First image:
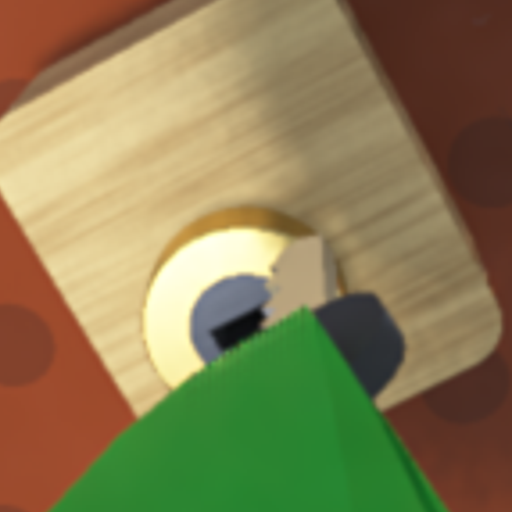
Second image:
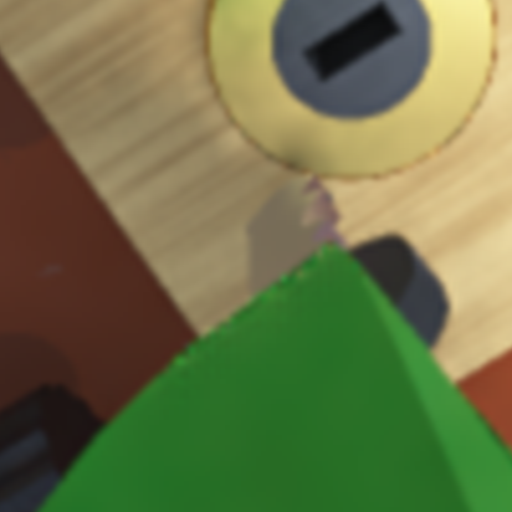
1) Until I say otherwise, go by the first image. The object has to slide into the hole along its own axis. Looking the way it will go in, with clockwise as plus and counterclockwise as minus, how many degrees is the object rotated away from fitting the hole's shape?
-5°
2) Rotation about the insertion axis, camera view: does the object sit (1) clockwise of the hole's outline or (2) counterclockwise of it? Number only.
2
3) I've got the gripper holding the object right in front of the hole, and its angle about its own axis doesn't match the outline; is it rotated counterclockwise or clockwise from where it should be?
It's rotated 5° counterclockwise from where it should be.
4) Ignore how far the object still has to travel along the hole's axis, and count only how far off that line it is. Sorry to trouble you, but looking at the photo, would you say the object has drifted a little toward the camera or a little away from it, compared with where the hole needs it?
toward
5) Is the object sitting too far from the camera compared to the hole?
No
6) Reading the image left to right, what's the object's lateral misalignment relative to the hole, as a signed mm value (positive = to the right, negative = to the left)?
+5.6 mm
